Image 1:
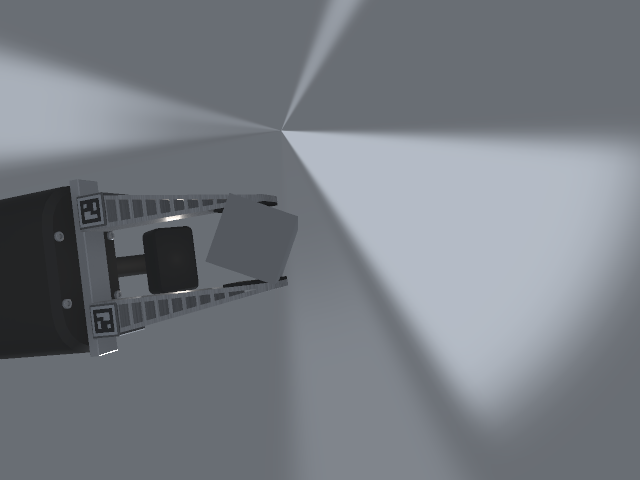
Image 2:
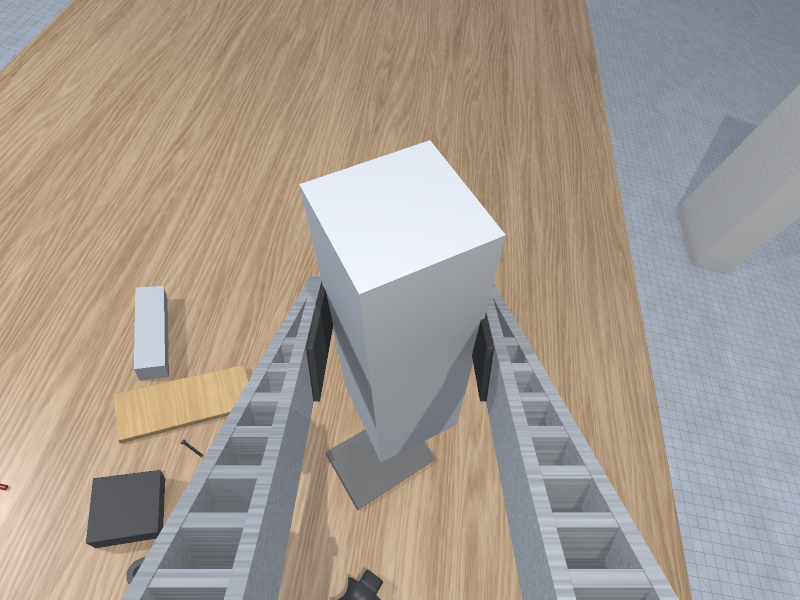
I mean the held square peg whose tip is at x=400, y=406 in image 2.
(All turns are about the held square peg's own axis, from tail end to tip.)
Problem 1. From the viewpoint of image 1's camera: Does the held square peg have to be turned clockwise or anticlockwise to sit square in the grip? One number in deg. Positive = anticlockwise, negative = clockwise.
26
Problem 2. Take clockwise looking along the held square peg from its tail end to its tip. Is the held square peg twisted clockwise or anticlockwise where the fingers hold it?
Anticlockwise
